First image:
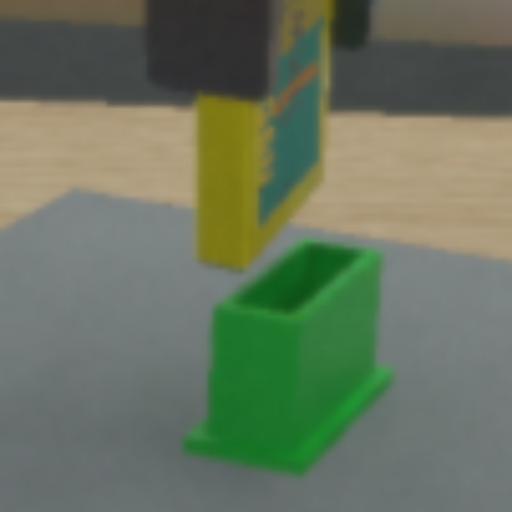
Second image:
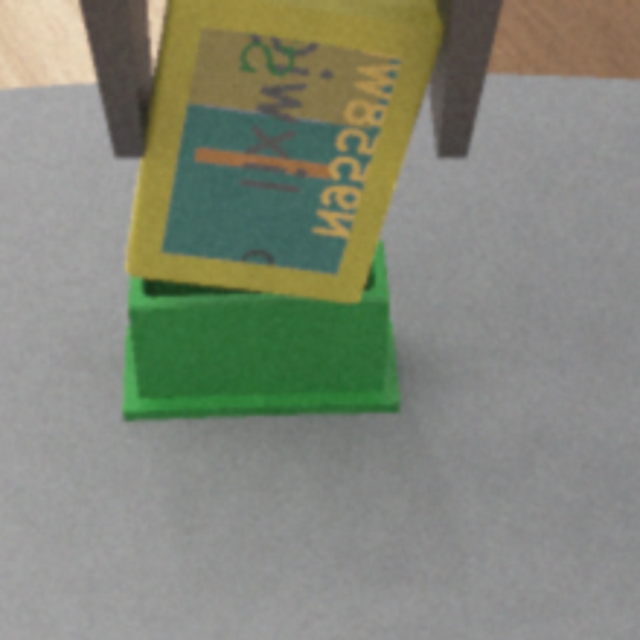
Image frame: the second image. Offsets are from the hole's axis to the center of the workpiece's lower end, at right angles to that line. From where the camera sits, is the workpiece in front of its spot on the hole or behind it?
in front
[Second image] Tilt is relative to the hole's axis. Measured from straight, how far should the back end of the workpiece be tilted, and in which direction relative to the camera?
2°, toward the camera
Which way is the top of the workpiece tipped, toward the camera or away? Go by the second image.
away
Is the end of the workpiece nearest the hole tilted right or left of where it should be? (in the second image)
left
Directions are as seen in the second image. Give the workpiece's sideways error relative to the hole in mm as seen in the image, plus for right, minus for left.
-1.8 mm
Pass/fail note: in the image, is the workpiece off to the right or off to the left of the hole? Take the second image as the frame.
Off to the left
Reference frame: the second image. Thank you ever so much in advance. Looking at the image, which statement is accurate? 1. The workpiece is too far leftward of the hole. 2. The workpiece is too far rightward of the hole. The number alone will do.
1
